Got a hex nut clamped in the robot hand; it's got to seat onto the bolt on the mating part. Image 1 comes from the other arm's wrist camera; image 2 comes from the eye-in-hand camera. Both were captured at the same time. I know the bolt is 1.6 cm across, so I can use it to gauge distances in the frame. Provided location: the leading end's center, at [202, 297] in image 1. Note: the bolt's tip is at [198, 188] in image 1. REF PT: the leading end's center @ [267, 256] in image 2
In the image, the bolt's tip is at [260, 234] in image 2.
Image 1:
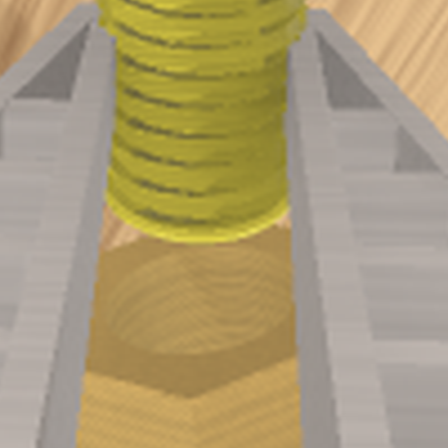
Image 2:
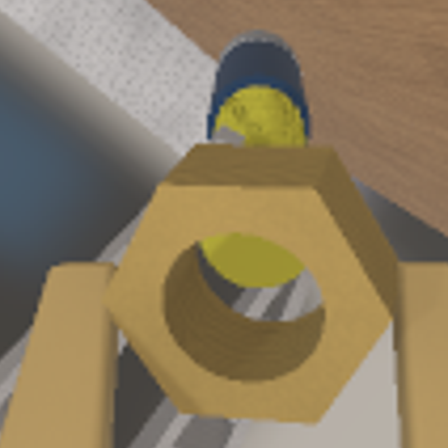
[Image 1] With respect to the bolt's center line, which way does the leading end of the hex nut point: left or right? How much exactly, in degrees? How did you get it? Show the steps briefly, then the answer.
Leading end at [202, 297]
10 mm back along its center line: [218, 397]
If it were straight, that would be at [199, 389]
The difference has a component of 18.7 px right
At about 11.63 px/mm, that's 18.7 / 11.63 = 1.6 mm
Its tail end leans asin(1.6 / 10) = 9° that way, so its leading end points left
So: Left, 9°
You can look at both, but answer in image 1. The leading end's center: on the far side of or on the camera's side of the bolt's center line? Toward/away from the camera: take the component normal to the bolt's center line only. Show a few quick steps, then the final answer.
Image 1: leading end at [202, 297], bolt at [198, 188]
Image 2: leading end at [267, 256], bolt at [260, 234]
Let g be the gap along the axis, d the offset away from image 1's camera, and s the offset to the right in image 1
s ≈ 0.5 mm
In image 1 it looks 9.1 mm out along the axis: 0.81 g - 0.58 d = 9.1
In image 2 it looks 2.4 mm out along the axis: 0.36 g - 0.8 d - 0.48 s = 2.4
Solving: g = 13.1 mm, d = 2.6 mm
So: Far side
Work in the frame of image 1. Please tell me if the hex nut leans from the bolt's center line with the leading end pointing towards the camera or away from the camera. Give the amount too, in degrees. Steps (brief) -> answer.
Leading end at [202, 297]
10 mm back along its center line: [218, 397]
If it were straight, that would be at [199, 389]
The difference has a component of 9.2 px towards the camera
At about 7.88 px/mm, that's 9.2 / 7.88 = 1.2 mm
Its tail end leans asin(1.2 / 10) = 7° that way, so its leading end points away from the camera
So: Away, 7°
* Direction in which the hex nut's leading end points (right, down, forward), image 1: [-0.13, -0.91, -0.39]
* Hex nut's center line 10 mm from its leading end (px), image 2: [249, 295]
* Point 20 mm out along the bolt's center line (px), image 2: [260, 303]
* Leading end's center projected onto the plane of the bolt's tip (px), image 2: [266, 216]
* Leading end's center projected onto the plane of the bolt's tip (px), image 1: [205, 170]
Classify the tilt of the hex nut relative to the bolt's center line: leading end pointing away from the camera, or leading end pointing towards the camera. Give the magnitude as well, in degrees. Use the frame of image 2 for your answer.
Towards, 1°
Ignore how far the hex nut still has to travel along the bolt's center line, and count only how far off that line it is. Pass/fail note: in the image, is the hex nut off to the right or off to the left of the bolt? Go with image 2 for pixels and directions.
Off to the right
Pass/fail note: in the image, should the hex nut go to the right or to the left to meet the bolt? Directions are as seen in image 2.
To the left
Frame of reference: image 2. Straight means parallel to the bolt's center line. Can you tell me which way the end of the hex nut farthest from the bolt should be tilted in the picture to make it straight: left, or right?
Right
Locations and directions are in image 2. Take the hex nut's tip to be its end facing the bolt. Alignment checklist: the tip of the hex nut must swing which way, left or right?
left
